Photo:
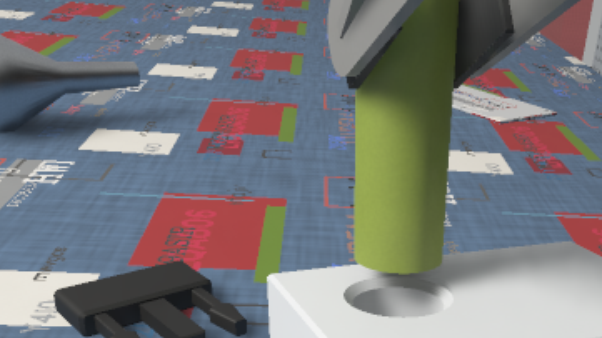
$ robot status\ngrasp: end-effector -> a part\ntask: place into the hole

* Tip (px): [398, 258]
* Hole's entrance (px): [398, 295]
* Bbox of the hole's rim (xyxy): [352, 279, 444, 313]
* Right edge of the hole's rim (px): [444, 297]
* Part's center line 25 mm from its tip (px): [402, 150]
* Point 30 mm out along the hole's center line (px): [403, 162]
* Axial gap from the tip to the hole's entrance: 5.4 mm
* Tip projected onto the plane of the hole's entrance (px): [397, 279]
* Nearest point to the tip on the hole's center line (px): [399, 273]
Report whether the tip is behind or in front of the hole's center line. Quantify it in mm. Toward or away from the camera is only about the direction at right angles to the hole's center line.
10.4 mm behind
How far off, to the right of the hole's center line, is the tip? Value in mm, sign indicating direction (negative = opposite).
-0.4
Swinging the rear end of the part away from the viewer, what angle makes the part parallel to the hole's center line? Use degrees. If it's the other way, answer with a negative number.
0
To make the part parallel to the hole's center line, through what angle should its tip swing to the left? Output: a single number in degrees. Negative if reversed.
0
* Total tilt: 0°
